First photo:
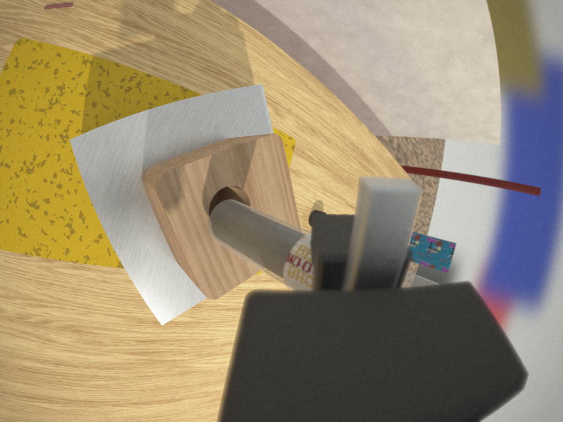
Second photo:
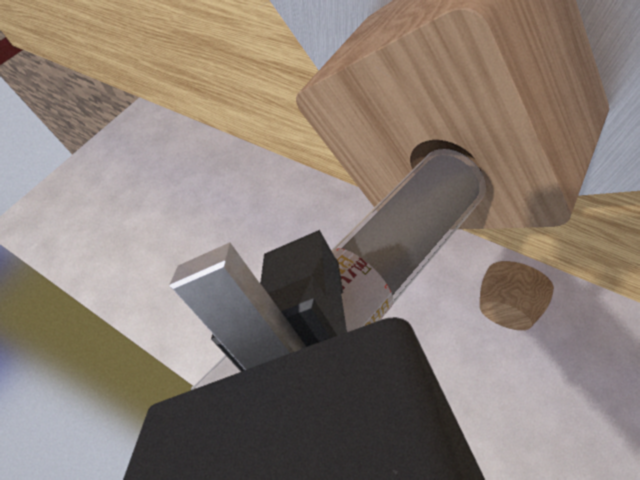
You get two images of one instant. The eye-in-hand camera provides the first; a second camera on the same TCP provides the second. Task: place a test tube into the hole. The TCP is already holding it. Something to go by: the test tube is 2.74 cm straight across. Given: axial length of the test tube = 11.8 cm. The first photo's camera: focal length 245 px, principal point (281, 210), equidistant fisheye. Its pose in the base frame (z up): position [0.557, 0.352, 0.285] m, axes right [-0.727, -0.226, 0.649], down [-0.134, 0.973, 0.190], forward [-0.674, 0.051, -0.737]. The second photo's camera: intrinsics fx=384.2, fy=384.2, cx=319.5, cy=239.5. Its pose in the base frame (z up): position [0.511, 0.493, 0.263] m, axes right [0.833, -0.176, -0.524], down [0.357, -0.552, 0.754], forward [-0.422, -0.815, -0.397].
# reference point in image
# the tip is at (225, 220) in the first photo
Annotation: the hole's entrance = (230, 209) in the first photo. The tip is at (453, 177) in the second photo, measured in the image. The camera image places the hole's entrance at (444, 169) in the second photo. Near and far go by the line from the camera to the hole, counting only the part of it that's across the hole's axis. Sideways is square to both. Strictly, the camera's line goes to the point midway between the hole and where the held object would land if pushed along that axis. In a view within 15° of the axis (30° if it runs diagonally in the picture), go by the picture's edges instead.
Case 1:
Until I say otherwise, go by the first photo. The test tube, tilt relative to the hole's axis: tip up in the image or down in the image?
up

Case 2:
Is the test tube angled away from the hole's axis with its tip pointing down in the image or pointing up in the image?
up

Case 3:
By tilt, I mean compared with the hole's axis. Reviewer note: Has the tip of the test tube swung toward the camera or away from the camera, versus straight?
The tip has swung 10° toward the camera.

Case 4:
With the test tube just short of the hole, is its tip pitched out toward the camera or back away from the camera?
Out toward the camera

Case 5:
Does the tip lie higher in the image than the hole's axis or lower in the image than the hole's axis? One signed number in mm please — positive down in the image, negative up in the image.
+7.6

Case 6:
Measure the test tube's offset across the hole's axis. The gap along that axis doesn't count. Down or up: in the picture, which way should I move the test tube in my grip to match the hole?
up

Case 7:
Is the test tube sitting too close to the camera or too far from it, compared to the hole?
Too close
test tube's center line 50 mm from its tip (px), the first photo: (288, 253)
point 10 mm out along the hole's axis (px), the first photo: (238, 212)
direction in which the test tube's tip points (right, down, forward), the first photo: [-0.74, -0.29, 0.61]
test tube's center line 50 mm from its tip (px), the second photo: (376, 261)
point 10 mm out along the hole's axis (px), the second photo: (434, 185)
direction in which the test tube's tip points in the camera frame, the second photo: [0.67, -0.64, 0.39]
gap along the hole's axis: 8.7 mm
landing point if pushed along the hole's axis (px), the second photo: (462, 163)
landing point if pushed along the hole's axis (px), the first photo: (219, 217)

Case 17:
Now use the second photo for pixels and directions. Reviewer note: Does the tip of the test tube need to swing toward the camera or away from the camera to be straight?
The tip needs to swing 2° toward the camera.
